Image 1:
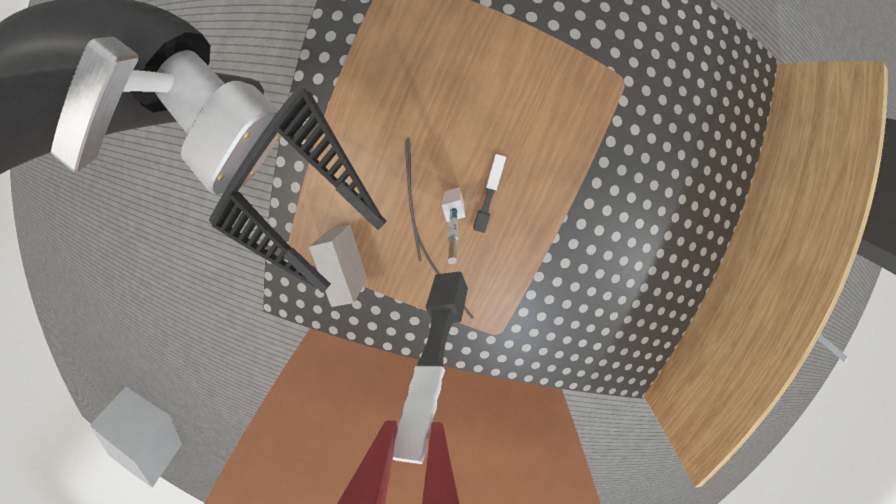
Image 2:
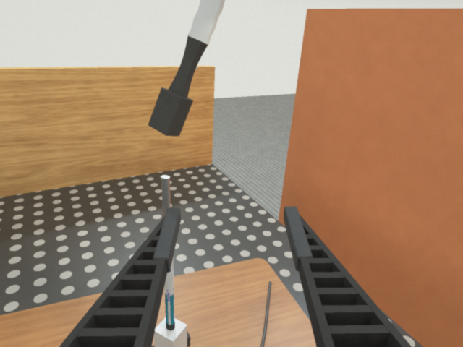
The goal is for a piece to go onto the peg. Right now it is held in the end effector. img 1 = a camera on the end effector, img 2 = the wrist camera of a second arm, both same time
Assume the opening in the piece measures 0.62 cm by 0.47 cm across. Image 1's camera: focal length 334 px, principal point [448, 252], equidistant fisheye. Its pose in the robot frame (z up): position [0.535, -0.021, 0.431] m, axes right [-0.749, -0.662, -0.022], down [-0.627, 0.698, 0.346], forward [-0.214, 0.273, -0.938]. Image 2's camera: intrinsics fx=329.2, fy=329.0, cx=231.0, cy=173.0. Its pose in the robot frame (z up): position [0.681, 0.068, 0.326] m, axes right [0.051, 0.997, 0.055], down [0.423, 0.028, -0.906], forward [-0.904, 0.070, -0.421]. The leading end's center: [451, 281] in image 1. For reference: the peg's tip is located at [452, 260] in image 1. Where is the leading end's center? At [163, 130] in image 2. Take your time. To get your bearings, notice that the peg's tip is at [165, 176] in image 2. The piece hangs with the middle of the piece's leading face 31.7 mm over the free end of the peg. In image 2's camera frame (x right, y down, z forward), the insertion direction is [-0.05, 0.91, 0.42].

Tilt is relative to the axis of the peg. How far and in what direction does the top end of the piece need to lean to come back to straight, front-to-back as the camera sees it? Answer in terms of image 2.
3.0° toward the camera
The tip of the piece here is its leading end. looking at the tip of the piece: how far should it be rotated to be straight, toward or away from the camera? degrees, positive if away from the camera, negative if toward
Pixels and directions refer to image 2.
+3.0°
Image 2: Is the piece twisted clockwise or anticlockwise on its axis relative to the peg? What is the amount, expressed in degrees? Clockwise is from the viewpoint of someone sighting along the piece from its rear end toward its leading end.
anticlockwise, 0.1 degrees
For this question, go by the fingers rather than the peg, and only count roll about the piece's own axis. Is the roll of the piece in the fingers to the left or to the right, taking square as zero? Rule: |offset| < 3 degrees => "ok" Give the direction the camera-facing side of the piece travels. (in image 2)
right
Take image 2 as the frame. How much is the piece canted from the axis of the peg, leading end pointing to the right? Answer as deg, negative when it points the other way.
-21.5
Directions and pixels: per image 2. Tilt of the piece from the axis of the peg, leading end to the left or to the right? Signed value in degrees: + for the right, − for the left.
-21.5
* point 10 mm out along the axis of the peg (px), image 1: [452, 266]
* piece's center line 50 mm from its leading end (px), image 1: [432, 356]
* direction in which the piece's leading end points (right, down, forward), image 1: [0.18, -0.63, 0.75]
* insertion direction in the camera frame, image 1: [0.02, -0.35, 0.94]
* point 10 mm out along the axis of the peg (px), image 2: [165, 162]
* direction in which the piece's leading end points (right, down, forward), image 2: [-0.40, 0.87, 0.28]
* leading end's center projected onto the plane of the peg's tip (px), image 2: [165, 176]
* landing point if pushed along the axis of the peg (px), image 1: [452, 260]
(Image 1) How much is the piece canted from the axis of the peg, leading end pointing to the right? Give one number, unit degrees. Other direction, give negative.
8.9
